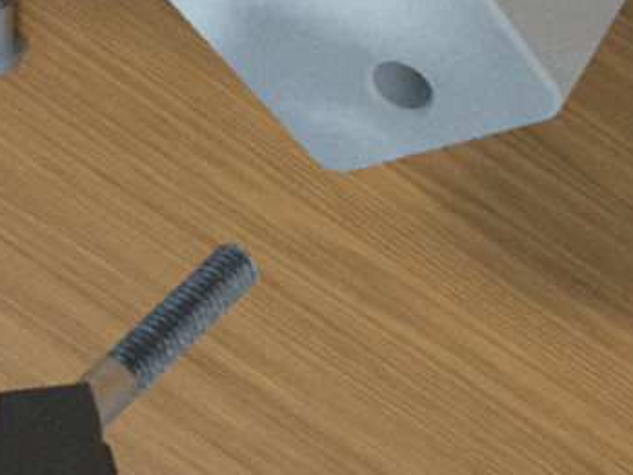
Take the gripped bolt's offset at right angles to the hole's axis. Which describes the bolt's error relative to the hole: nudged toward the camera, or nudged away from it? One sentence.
It's nudged away from the camera.
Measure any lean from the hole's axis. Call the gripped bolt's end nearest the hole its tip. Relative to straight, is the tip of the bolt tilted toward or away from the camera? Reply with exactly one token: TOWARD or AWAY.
AWAY
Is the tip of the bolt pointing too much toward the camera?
No
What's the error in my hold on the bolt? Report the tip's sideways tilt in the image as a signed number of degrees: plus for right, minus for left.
12°
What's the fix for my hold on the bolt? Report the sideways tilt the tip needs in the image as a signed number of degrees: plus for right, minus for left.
-12°
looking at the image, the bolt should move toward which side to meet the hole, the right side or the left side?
the right side
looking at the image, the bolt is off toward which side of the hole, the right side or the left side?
the left side
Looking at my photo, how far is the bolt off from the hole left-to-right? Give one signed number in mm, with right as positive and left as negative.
-4.9 mm
